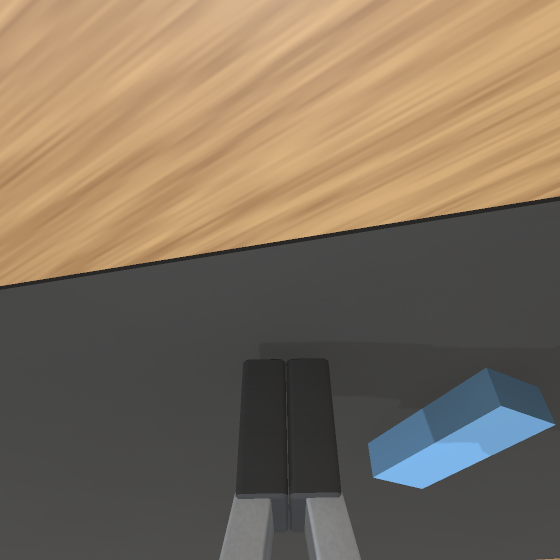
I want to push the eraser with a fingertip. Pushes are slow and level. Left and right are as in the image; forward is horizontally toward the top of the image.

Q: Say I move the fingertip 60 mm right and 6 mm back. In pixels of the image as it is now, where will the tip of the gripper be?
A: [513, 394]

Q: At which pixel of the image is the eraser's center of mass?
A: [450, 435]

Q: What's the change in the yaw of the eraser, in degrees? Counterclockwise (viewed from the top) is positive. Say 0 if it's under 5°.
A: -37

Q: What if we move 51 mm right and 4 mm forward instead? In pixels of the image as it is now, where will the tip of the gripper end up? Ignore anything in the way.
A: [491, 373]

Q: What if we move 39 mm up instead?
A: [289, 558]

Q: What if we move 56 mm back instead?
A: [284, 472]

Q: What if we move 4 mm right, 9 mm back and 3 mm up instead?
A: [299, 410]
